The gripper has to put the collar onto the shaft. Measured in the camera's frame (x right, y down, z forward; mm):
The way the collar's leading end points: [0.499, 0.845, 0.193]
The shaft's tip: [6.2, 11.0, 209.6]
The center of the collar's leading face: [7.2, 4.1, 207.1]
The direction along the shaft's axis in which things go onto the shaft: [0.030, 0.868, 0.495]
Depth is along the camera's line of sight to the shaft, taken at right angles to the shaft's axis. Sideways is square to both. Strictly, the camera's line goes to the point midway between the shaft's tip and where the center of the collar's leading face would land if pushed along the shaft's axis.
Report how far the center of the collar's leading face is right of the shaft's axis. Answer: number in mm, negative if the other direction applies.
1.2
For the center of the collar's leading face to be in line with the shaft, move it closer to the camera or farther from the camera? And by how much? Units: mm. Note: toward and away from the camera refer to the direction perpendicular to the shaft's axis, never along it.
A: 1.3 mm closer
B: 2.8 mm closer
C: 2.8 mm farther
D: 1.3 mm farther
A
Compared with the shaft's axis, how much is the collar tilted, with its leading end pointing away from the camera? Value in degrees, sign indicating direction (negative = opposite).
-16
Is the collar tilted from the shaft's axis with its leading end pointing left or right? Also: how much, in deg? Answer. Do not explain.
29° right
